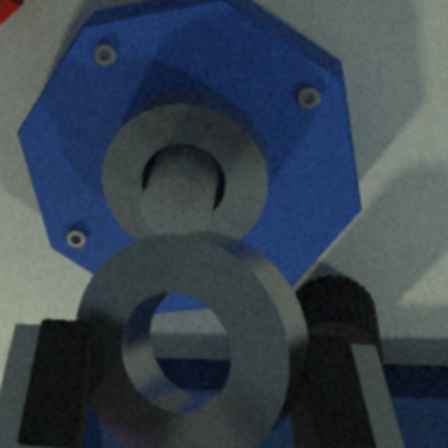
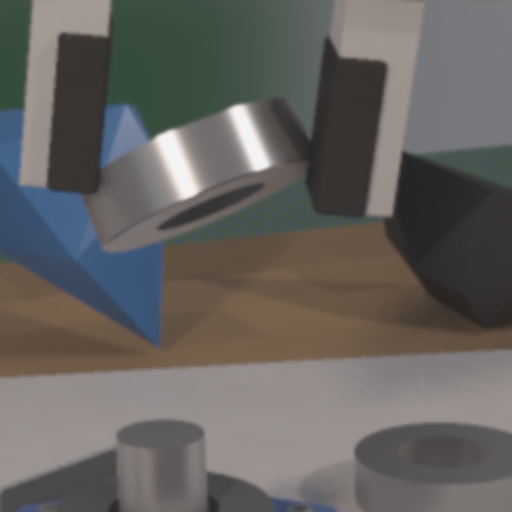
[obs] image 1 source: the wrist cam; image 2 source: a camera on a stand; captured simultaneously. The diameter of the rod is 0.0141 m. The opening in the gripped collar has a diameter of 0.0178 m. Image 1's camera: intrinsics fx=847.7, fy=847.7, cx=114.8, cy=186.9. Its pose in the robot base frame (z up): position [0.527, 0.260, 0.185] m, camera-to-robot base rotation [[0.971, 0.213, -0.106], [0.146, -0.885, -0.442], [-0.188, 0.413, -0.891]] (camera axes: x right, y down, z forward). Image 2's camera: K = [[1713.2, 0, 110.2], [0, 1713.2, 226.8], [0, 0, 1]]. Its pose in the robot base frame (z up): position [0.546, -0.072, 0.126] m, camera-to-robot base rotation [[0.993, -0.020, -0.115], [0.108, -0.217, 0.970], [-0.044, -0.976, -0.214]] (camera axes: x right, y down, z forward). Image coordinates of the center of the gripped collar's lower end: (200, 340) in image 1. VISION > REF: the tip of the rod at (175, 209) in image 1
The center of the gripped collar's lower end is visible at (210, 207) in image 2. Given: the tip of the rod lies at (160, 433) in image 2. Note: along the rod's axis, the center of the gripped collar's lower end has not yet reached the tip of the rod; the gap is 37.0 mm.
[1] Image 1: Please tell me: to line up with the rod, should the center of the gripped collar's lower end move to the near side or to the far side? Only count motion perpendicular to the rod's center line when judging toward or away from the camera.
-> Near side
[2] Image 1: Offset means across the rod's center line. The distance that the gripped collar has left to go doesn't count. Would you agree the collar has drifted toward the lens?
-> No
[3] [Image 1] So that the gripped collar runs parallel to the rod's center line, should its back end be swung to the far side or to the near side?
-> Far side
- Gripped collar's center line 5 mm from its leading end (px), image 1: (187, 346)
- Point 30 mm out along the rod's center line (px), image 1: (153, 288)
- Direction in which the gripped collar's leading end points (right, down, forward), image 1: [0.48, -0.02, 0.88]
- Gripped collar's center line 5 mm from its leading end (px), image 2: (198, 176)
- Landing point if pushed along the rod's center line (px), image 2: (218, 439)
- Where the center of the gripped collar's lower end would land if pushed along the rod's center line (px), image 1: (219, 232)
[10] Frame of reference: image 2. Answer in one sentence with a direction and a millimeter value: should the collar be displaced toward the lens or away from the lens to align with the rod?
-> It should be displaced 3.7 mm away from the lens.
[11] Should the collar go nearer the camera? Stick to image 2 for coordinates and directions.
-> No
